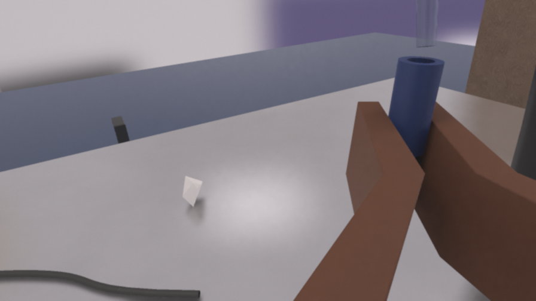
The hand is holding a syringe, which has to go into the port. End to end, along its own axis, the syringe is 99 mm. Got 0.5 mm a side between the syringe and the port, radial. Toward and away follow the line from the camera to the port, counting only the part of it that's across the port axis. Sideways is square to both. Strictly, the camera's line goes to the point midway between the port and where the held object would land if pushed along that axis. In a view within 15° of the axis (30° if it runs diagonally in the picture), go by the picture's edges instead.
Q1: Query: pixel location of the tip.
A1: (425, 46)
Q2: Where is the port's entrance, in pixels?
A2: (420, 60)
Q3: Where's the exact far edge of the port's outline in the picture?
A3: (421, 58)
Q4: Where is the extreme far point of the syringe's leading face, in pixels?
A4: (426, 46)
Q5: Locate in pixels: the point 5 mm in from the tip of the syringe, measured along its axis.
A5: (426, 19)
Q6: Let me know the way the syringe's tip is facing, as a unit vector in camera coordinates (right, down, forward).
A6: [0.10, 0.95, 0.29]
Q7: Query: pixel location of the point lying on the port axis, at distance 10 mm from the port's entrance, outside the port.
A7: (432, 5)
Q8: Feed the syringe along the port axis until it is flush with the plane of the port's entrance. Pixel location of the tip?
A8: (423, 59)
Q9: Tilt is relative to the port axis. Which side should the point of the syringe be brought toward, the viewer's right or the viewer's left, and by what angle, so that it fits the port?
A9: The viewer's left, 9°
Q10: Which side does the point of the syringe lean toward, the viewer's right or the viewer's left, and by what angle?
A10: The viewer's right, 9°
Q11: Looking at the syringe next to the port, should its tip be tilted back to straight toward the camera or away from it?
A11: Its tip should be tilted back away from the camera.
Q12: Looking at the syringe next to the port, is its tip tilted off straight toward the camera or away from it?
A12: Its tip is tilted off toward the camera.
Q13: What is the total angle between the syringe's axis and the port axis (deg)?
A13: 11°
